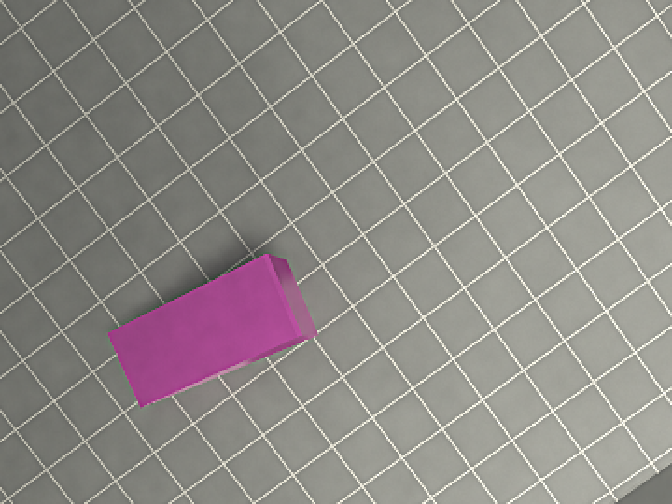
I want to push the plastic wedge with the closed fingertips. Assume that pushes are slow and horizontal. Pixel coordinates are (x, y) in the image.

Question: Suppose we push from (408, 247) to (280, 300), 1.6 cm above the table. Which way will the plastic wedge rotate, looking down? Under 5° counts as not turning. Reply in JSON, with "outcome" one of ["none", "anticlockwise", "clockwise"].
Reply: {"outcome": "none"}
